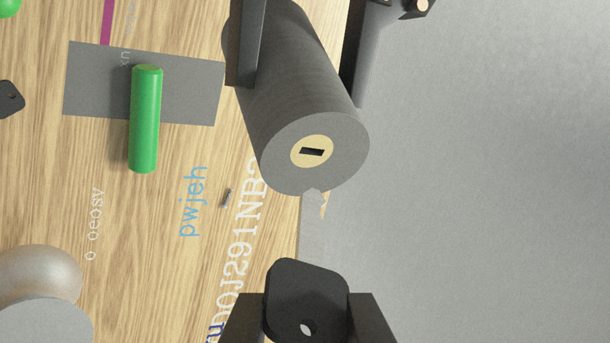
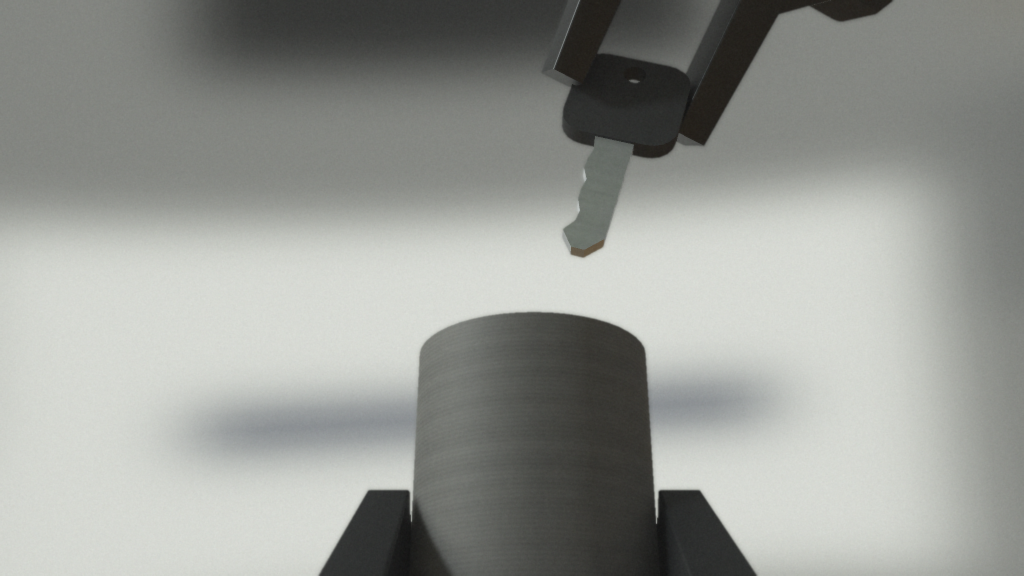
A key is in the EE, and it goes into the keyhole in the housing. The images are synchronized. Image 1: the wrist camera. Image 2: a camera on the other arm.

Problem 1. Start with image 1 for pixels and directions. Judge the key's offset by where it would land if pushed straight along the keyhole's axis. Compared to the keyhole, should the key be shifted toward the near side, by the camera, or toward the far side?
Toward the far side, 3.2 mm.
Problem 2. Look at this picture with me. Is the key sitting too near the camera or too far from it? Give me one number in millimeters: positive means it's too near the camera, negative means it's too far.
+3.2 mm
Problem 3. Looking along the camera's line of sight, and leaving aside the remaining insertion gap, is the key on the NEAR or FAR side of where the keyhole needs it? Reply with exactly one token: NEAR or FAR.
NEAR
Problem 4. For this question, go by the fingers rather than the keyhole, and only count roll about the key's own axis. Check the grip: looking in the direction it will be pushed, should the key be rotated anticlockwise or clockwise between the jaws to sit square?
It should be rotated anticlockwise between the jaws.
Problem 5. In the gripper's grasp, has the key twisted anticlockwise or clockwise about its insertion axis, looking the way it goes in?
Clockwise
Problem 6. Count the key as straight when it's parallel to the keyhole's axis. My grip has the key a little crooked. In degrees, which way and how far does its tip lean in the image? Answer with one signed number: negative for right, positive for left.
-18°
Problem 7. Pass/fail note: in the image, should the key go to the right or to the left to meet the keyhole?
To the right
